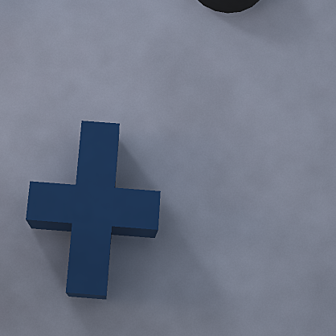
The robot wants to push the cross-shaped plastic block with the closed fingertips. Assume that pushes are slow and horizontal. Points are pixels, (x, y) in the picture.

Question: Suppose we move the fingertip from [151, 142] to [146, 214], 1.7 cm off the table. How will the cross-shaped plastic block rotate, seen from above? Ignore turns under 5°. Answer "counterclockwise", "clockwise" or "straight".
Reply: clockwise
